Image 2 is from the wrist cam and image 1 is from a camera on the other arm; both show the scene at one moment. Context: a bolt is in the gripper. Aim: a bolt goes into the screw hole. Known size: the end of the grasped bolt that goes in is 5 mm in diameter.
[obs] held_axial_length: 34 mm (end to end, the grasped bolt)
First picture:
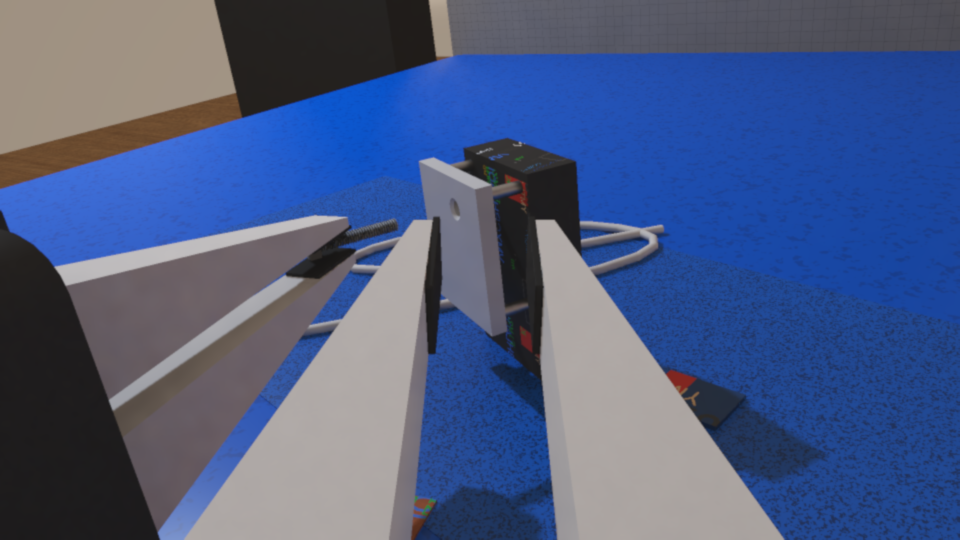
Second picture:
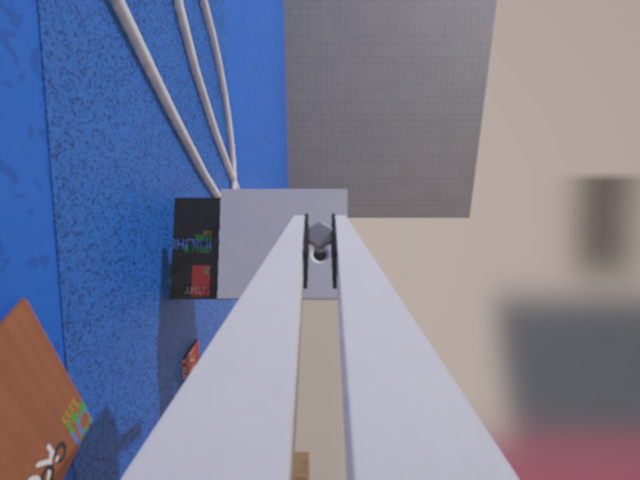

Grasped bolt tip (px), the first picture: (395, 224)
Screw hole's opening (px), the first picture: (454, 209)
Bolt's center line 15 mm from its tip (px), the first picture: (357, 235)
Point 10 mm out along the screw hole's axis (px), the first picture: (431, 215)
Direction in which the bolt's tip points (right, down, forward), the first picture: [0.88, -0.27, 0.39]
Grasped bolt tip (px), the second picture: (320, 246)
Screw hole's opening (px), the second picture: (320, 254)
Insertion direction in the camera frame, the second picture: [0.00, 0.13, 0.99]
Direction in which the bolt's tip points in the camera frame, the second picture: [0.00, 0.13, 0.99]
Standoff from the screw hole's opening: 24.0 mm
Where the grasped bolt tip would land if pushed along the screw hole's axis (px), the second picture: (319, 252)
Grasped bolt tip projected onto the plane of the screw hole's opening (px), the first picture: (454, 208)
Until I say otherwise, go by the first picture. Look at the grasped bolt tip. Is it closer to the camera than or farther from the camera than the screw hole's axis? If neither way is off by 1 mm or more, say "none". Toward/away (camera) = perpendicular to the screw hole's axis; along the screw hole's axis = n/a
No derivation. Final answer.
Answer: none
